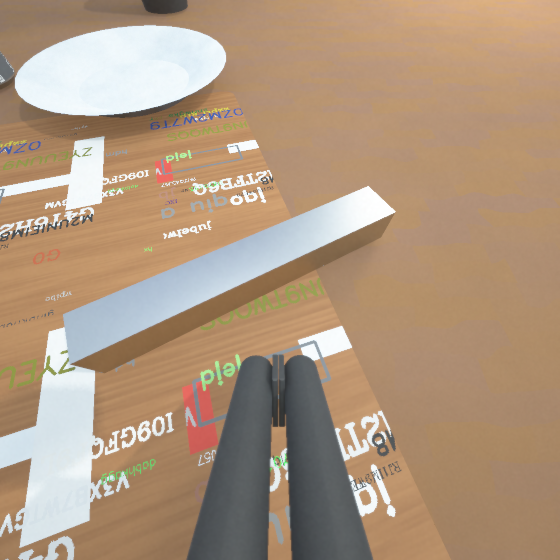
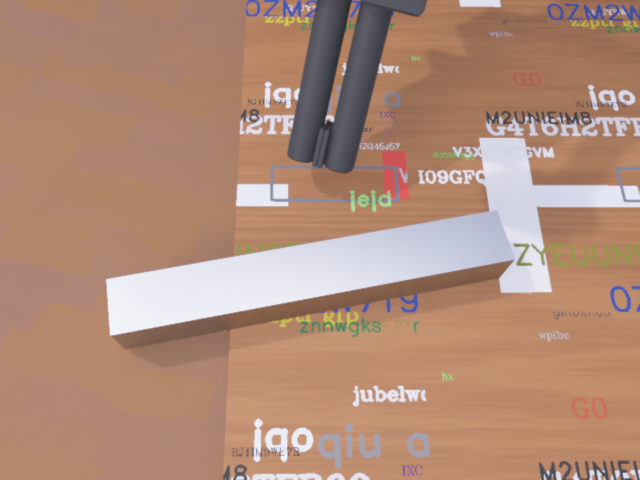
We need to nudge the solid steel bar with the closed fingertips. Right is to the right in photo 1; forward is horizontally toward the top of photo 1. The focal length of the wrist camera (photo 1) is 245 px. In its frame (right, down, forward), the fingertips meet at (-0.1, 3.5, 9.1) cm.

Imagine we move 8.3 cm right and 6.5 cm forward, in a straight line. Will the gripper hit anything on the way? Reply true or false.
false

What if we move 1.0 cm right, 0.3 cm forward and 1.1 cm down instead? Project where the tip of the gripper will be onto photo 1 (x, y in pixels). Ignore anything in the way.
(303, 372)
